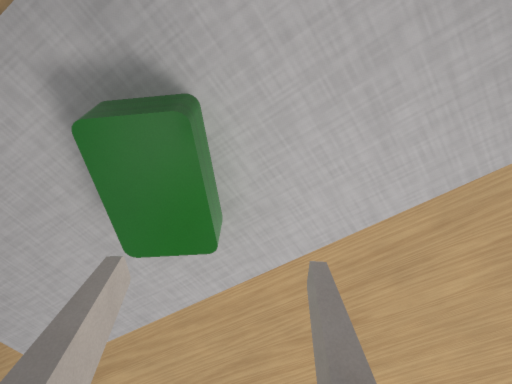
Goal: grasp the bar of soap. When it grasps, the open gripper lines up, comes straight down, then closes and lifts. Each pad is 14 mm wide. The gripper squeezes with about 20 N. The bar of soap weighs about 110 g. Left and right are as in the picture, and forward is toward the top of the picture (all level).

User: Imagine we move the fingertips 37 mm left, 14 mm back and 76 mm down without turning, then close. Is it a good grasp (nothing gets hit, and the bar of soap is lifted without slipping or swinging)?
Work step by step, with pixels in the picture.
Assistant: Open fingertips: (116, 185) and (228, 188)
Their height above the table: 13 mm
Way in: a finger hits the bar of soap at (104, 207).
Answer: No.
